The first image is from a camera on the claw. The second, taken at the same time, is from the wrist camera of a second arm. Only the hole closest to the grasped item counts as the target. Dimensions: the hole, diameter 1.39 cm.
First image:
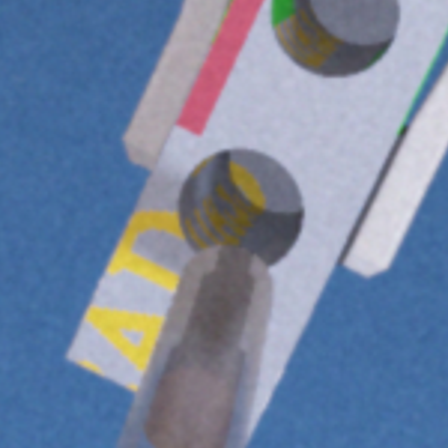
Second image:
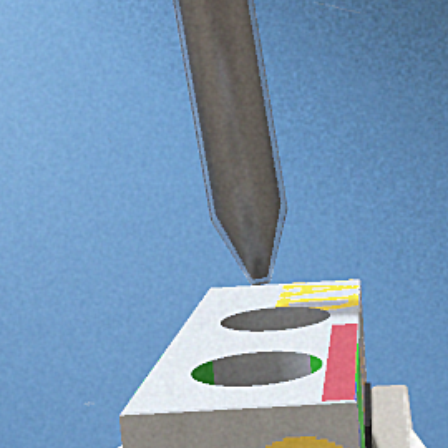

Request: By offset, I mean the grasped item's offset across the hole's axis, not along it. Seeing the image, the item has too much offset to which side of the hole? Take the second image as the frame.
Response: The left

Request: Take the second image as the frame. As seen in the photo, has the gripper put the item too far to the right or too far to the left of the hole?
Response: It has put it too far to the left.

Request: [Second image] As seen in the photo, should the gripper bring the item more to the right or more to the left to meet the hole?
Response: It should bring it more to the right.

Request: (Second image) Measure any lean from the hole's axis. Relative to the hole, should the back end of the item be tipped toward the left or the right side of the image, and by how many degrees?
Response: Toward the right side, 5 degrees

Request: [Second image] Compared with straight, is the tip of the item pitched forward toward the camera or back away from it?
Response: The tip is pitched forward toward the camera.

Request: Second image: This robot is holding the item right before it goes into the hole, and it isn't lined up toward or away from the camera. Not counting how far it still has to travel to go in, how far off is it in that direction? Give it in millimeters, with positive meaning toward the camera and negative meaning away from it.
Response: -5.4 mm
